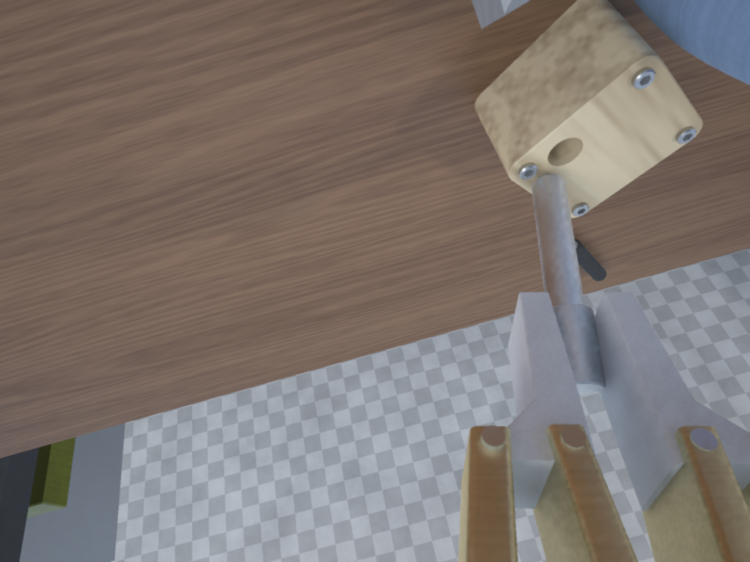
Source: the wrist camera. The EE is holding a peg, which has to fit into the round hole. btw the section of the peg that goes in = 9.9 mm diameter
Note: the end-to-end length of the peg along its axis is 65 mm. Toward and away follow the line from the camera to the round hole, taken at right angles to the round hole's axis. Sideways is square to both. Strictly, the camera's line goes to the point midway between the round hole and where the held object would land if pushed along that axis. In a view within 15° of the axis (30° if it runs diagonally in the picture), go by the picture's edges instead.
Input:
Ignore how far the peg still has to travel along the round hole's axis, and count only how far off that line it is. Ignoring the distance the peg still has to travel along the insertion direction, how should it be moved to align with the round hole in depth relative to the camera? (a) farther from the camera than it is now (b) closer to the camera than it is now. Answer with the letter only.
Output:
b
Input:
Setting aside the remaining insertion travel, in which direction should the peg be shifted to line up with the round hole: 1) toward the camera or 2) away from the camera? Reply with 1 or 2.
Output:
1
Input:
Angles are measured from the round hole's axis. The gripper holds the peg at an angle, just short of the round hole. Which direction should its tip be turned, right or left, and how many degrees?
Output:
Left, 16 degrees
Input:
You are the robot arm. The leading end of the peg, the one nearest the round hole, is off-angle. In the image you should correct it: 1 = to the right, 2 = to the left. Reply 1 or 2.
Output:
2
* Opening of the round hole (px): (565, 152)
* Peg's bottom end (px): (547, 180)
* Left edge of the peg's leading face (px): (536, 184)
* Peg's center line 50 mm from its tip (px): (569, 334)
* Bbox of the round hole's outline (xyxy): [547, 137, 582, 166]
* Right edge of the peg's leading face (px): (558, 176)
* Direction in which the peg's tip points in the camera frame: [0.02, -0.92, 0.40]
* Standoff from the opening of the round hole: 1.1 mm
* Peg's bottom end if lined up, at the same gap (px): (566, 154)
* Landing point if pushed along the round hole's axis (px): (546, 177)
